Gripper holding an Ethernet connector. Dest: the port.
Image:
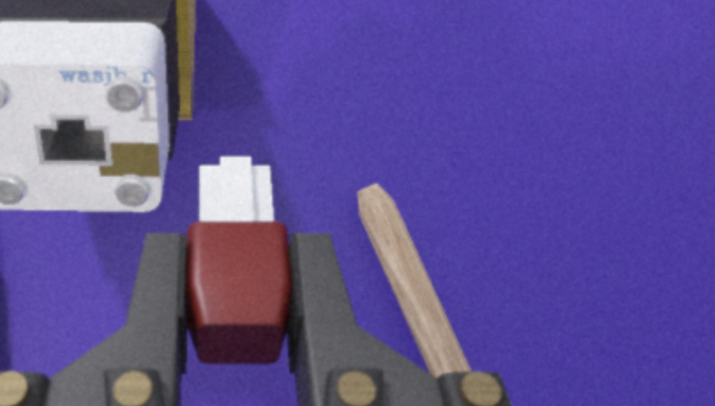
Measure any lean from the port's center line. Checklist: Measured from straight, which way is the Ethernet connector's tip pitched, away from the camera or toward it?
The tip is pitched 13° toward the camera.

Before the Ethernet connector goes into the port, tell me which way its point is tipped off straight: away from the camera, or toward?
Toward

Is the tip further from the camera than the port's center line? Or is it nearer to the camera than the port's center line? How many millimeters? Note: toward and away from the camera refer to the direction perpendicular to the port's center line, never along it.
7.0 mm nearer

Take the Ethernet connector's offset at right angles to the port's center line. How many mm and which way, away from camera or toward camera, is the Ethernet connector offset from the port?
7.0 mm toward the camera.

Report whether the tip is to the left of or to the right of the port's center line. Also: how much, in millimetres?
29.4 mm right

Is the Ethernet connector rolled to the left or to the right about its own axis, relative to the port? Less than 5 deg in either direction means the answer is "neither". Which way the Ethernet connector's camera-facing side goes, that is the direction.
neither

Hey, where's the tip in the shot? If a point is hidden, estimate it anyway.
(234, 177)

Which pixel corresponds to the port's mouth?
(73, 145)

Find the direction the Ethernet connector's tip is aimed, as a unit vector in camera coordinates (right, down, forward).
[0.00, -0.72, 0.69]

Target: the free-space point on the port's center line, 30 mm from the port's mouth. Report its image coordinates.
(36, 248)

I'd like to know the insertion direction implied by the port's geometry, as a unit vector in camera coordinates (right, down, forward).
[0.04, -0.54, 0.84]

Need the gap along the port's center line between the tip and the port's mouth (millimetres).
11.1

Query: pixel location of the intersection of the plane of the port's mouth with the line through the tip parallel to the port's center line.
(235, 143)
